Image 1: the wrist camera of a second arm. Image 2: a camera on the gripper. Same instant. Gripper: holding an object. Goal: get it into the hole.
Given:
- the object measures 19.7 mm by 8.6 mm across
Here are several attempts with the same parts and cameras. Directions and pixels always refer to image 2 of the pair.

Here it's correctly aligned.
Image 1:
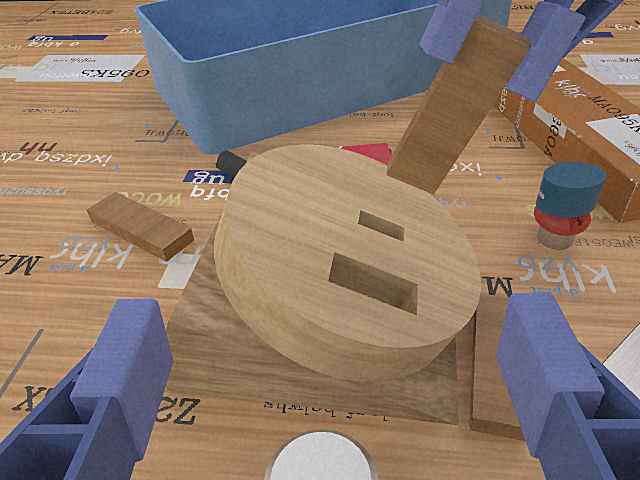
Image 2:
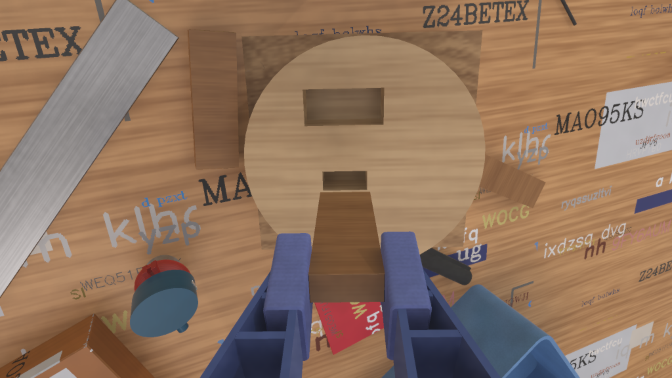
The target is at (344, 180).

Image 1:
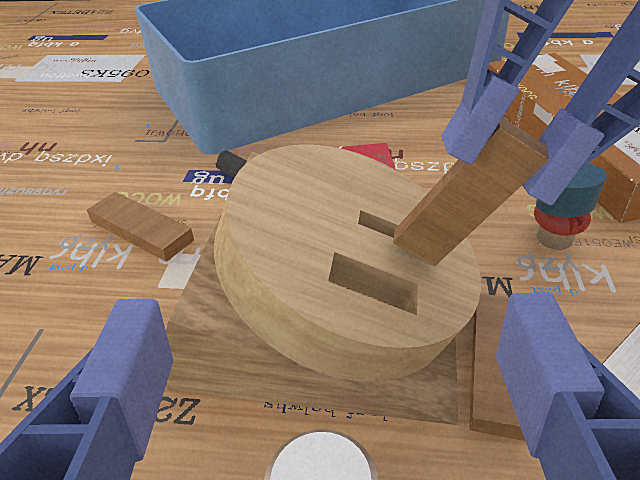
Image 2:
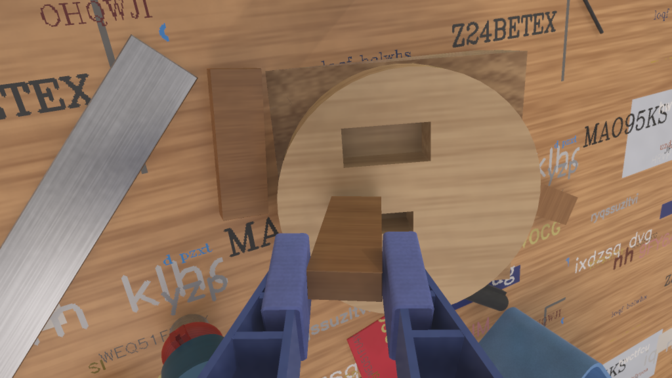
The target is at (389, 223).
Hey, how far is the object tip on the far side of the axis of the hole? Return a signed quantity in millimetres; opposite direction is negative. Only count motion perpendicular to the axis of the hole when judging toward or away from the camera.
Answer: -13.2
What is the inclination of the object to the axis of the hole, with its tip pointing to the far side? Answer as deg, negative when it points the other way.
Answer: 4
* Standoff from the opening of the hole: 3.8 mm

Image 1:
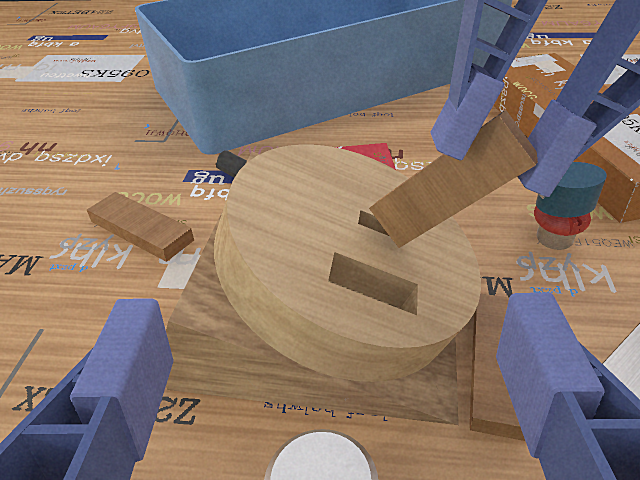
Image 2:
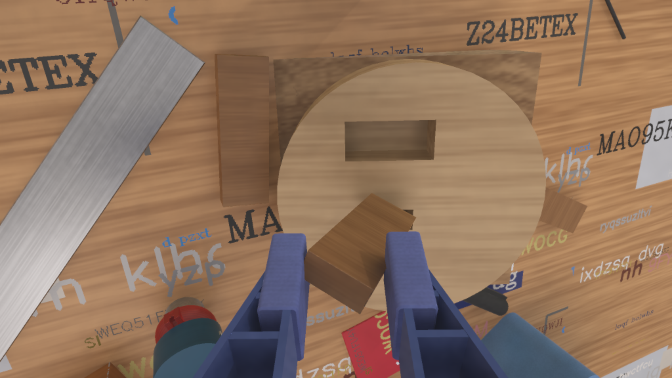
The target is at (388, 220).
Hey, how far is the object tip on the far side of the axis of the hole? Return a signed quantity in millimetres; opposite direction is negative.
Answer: -5.5
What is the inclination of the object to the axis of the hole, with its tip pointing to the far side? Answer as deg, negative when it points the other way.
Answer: 11
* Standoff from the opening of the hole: 6.2 mm

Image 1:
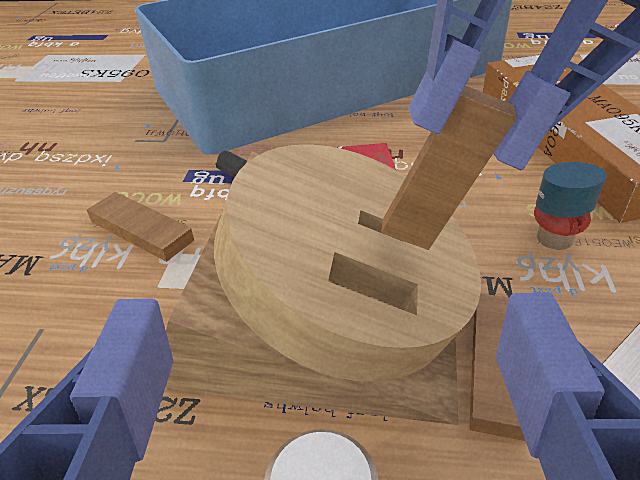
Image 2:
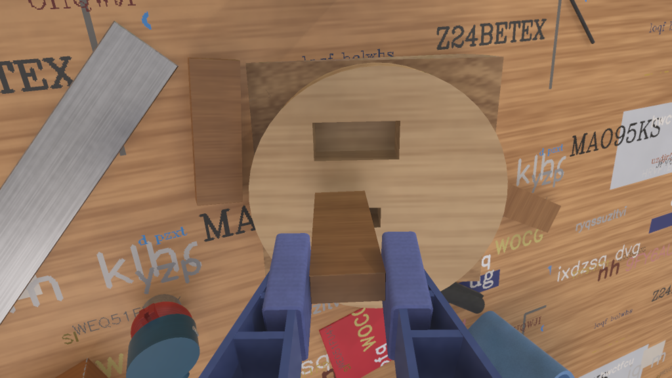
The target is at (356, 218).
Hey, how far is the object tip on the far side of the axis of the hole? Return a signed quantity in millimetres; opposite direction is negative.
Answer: -11.4
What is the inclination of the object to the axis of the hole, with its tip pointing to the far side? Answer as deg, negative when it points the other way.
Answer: 0
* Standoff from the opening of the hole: 8.7 mm

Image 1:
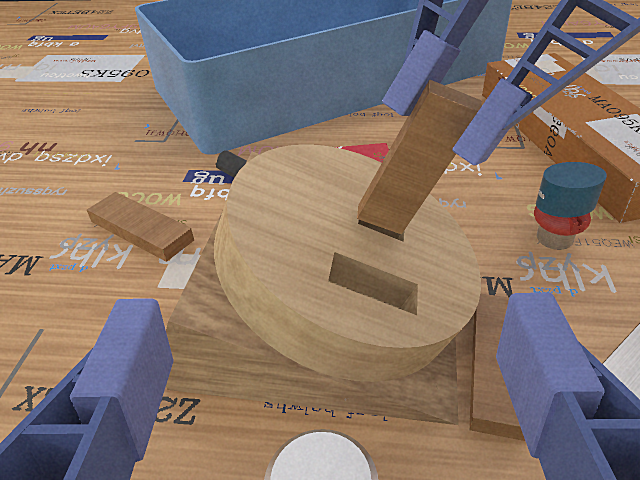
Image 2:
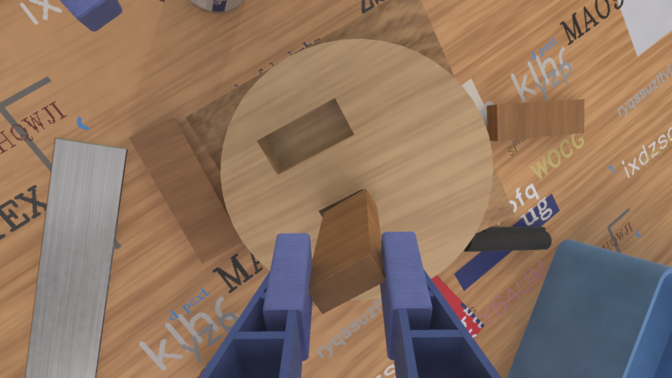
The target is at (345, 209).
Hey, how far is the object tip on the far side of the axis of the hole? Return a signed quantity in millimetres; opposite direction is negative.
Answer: -1.1
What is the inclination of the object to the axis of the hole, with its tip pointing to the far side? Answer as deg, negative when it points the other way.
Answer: 2
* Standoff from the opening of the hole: 2.5 mm

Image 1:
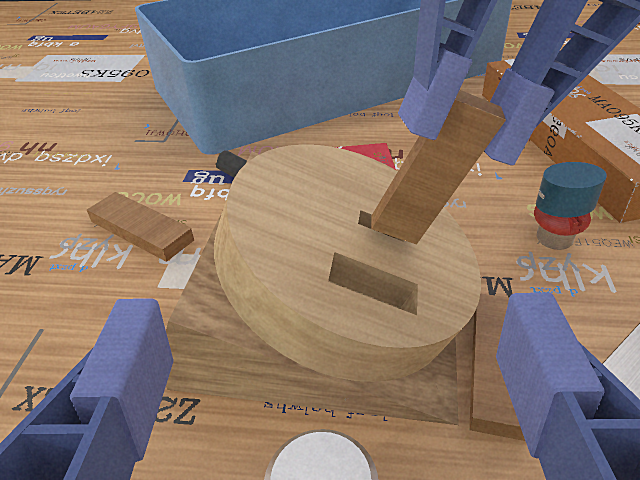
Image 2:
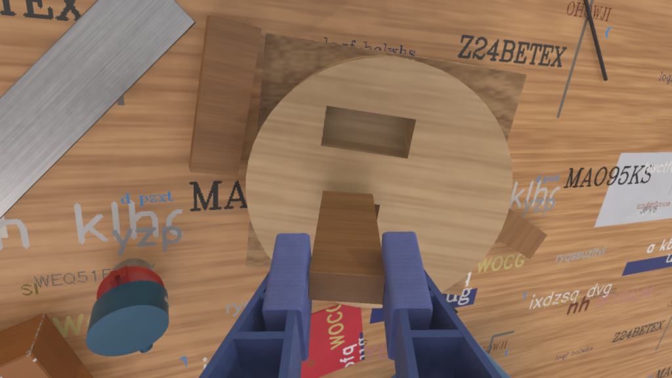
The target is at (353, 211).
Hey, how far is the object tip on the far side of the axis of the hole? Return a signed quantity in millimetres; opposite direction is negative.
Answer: -6.1
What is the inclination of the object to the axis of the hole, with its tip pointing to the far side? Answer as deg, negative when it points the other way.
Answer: 0
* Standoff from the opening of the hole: 4.5 mm
